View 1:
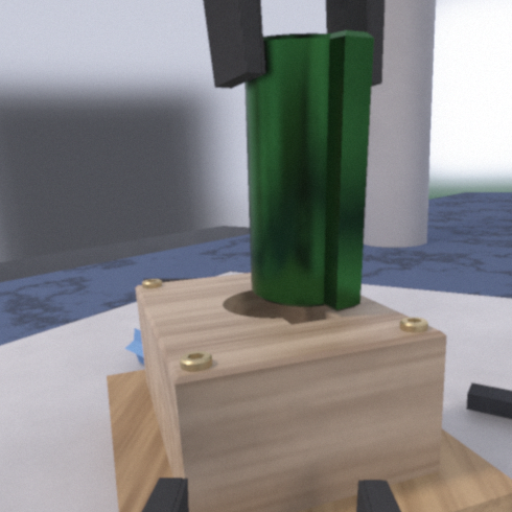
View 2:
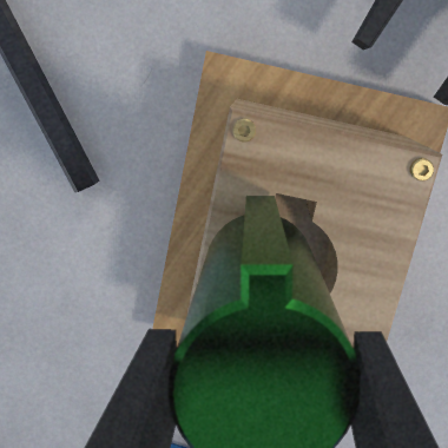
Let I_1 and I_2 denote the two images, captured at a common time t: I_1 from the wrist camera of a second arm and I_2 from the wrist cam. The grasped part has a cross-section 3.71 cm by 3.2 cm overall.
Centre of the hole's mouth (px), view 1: x=282, y=300
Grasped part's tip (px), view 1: x=304, y=289
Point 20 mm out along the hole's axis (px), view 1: x=280, y=234
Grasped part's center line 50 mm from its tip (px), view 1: x=305, y=112
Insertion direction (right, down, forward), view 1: [0.04, 0.96, 0.27]
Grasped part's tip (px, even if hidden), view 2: x=259, y=264
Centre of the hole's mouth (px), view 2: x=279, y=268
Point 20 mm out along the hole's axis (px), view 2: x=281, y=299
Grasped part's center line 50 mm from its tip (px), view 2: x=263, y=343
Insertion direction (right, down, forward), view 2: [-0.02, -0.20, 0.98]
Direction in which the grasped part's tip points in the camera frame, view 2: [-0.05, -0.11, 0.99]
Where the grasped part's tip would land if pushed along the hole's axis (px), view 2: x=259, y=260
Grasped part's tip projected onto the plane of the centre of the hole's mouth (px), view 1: x=304, y=299
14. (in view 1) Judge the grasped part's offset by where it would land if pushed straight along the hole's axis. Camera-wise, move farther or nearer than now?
Nearer
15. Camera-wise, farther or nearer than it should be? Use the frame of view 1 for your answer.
Farther
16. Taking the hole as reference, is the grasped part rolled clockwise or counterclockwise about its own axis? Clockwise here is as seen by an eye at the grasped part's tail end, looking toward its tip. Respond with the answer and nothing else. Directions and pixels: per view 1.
Counterclockwise
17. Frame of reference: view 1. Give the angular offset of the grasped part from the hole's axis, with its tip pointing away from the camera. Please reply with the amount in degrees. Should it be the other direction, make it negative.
5
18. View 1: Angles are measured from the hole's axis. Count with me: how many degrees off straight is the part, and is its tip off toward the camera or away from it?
5 degrees, away from the camera.
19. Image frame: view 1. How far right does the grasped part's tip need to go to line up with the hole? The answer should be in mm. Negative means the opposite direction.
-6.6
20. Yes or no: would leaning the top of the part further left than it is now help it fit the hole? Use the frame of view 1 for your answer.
yes
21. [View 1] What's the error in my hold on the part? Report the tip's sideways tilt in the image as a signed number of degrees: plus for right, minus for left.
-2°
